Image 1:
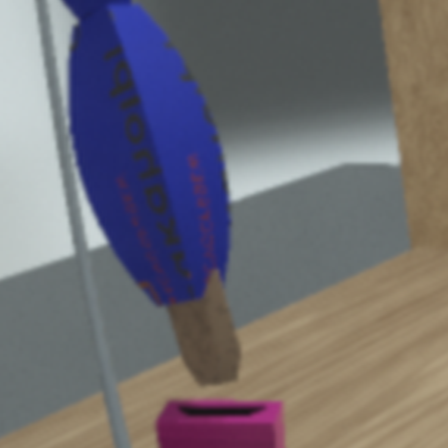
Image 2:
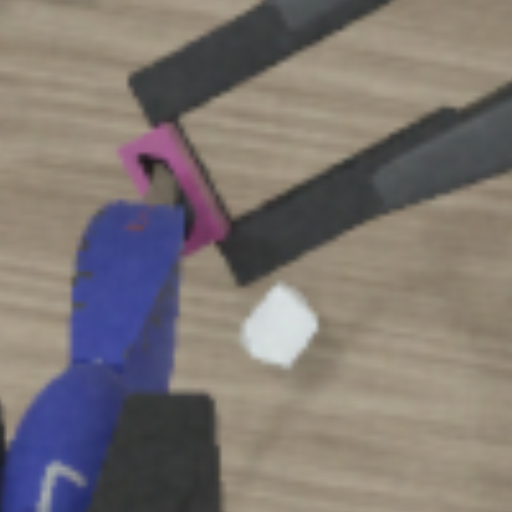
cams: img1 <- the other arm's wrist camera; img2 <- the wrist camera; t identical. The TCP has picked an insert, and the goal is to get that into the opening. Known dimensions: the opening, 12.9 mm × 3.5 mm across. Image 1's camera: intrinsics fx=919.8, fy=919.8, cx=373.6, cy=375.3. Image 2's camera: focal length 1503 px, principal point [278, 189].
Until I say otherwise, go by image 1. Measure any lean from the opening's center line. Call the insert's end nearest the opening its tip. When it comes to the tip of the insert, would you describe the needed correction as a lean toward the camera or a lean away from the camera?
Away
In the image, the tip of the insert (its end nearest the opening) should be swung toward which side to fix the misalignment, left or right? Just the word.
left
